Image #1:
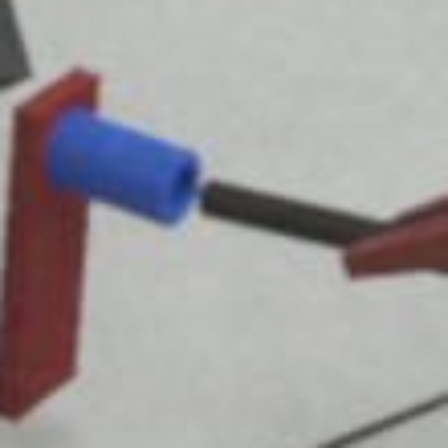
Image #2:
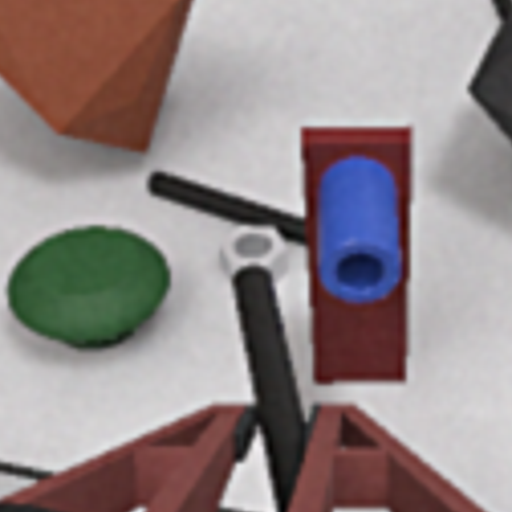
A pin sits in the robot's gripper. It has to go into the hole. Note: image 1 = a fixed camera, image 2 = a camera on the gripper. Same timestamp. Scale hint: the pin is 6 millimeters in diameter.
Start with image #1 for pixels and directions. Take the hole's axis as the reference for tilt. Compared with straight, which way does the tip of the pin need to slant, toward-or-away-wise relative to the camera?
Away from the camera

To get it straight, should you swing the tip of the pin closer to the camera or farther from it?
farther

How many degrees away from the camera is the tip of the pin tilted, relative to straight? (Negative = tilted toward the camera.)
-8°

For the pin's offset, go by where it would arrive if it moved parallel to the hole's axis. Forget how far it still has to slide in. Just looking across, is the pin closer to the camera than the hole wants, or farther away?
closer

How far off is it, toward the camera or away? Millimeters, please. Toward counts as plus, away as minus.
+19 mm

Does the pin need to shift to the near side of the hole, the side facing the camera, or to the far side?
far

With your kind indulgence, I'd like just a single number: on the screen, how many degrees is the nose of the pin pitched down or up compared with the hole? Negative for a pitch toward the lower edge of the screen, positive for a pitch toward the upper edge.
-6°

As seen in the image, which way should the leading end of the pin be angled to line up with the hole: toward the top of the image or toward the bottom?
top
